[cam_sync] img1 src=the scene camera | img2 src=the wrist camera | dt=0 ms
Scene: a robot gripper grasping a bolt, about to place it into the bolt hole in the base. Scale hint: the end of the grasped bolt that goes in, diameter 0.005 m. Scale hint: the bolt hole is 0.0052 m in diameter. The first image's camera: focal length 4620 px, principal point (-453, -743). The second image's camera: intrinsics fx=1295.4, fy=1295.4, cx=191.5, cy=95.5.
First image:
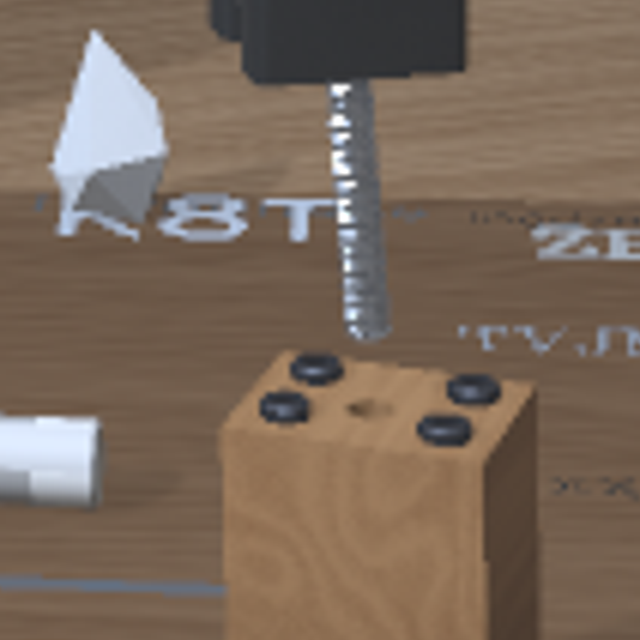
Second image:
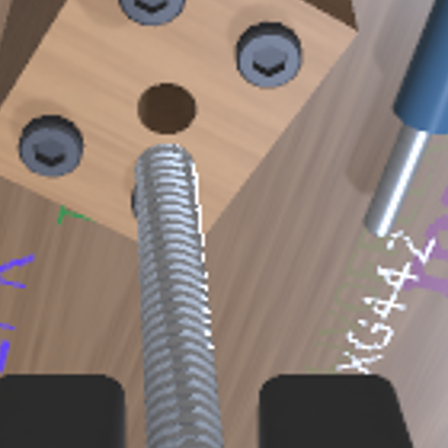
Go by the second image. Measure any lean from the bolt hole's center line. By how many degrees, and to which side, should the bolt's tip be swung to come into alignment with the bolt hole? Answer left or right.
4 degrees, right
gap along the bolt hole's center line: 8.7 mm
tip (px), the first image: (368, 332)
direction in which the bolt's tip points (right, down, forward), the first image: [0.11, 0.97, 0.21]
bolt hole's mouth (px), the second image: (166, 109)

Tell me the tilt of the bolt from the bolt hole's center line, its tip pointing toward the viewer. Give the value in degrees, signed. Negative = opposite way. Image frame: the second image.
4

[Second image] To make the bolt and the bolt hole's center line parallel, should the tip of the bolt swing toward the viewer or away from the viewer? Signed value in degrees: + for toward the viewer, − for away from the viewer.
-4
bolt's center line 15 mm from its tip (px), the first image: (358, 203)
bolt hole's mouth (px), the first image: (371, 409)
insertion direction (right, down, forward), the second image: [0.00, -0.51, 0.86]
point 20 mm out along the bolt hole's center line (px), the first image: (367, 232)
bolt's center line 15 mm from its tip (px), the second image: (174, 292)
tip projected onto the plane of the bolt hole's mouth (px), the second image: (166, 110)
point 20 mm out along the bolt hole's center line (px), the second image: (162, 248)
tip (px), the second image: (164, 165)

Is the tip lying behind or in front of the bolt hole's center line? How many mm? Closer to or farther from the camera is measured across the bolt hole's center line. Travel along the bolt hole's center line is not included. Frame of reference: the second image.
0.1 mm behind
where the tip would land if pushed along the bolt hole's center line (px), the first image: (370, 409)
